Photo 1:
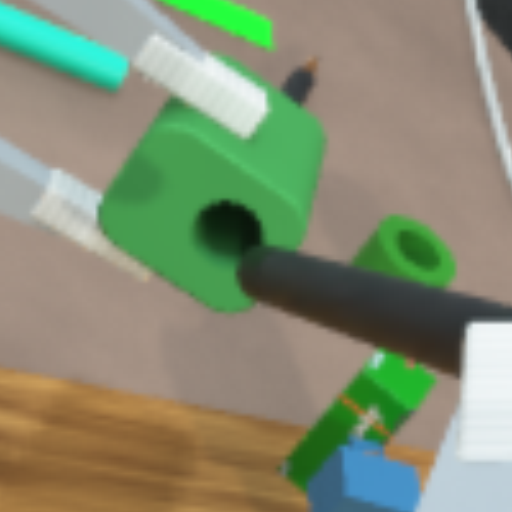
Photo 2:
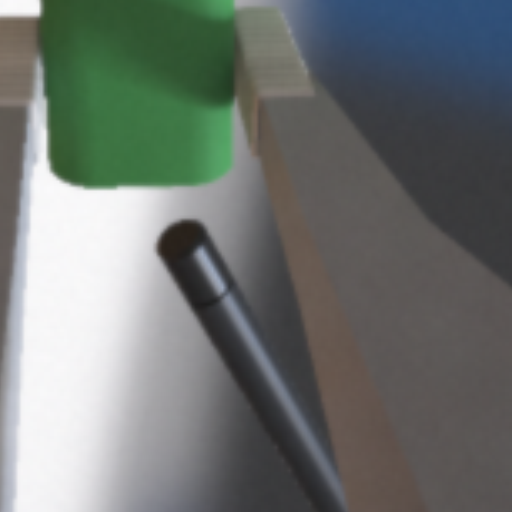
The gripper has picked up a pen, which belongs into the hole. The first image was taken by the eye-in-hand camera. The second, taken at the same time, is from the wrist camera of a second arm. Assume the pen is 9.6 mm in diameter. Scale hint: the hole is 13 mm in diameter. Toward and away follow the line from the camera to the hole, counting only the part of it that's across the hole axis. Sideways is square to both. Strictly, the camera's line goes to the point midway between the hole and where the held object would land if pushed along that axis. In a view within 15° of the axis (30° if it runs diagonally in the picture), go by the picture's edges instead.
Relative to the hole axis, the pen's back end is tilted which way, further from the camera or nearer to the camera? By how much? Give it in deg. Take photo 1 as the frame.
21° nearer

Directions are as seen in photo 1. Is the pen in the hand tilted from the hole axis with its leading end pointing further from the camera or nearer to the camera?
further

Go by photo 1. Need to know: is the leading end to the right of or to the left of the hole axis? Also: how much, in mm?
7.8 mm right

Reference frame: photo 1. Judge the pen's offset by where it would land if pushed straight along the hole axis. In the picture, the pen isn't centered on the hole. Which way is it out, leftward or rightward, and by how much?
Rightward, 7.8 mm

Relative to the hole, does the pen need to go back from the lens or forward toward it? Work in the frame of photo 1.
Back from the lens, 4.6 mm.

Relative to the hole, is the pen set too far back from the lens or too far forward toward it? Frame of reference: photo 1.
Too far forward toward the lens, 4.6 mm.

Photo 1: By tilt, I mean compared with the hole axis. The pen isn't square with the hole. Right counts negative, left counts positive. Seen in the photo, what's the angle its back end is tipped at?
-16°

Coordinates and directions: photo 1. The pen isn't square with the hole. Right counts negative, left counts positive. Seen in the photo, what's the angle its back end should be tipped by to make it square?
16°

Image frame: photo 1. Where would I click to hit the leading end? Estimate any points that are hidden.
(263, 272)

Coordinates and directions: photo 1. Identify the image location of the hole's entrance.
(227, 235)

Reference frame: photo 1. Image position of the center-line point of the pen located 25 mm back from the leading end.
(309, 287)

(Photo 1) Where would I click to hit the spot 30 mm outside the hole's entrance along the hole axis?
(204, 294)

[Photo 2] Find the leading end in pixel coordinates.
(178, 235)

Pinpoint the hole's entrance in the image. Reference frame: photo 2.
(139, 124)

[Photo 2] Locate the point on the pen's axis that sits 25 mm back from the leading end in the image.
(232, 328)

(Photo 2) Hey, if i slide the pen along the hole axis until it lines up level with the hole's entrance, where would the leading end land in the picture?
(177, 107)

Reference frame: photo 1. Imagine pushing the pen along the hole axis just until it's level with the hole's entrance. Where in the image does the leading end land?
(276, 226)

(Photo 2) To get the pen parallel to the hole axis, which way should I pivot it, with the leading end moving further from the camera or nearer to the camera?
further

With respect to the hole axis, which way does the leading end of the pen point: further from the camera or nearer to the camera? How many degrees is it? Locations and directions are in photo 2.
12° nearer

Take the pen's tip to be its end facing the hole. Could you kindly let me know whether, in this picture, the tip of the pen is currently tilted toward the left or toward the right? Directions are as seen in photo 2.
The tip is tilted toward the left.

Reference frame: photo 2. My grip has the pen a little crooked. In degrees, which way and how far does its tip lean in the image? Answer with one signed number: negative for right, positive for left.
24°
